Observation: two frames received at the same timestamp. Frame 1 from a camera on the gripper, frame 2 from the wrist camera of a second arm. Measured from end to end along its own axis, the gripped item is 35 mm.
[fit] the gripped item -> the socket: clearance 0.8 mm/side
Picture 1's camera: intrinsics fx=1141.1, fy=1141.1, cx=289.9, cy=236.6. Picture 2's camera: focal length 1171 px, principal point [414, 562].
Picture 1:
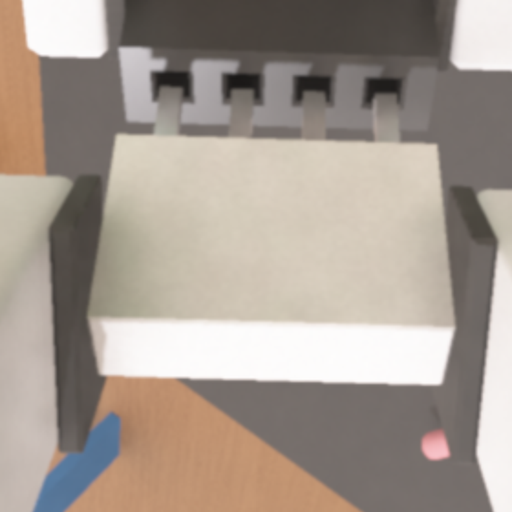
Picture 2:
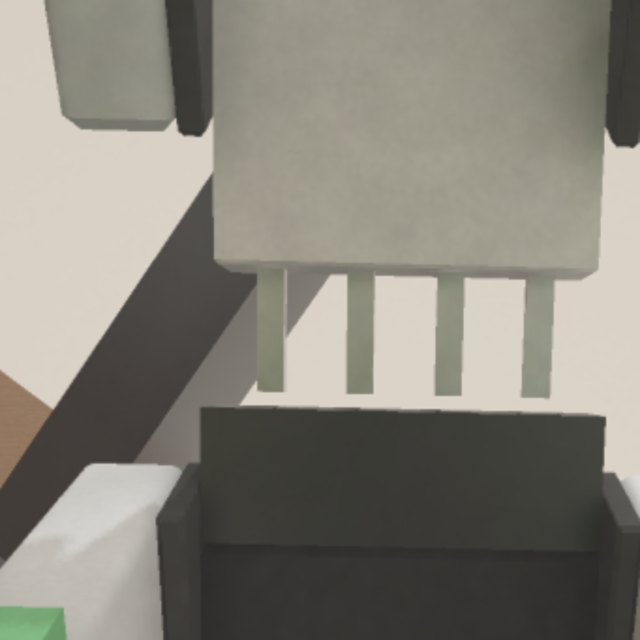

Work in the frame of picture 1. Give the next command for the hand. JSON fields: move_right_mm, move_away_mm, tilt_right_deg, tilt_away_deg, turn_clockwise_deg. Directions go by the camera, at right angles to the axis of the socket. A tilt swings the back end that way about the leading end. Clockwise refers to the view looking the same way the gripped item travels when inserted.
{"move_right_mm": 0.0, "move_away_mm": 0.0, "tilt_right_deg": 0, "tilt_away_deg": 0, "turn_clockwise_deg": 0}

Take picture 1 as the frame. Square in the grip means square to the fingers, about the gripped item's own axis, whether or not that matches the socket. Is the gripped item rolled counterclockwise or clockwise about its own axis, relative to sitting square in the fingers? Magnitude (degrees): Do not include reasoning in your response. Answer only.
0 degrees
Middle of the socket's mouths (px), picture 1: [278, 90]
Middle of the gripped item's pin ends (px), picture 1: [278, 98]
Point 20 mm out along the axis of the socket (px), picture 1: [274, 222]
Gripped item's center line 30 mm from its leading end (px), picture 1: [271, 311]
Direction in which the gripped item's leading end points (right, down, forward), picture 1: [0.01, -0.76, 0.65]
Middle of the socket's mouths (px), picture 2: [403, 410]
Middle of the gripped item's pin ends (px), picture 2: [403, 394]
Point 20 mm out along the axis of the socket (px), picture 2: [408, 182]
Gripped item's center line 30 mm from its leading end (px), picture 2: [411, 46]
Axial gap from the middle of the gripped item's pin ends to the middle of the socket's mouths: 1.4 mm
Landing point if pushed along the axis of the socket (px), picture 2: [403, 410]
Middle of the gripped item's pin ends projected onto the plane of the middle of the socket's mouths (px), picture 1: [278, 90]
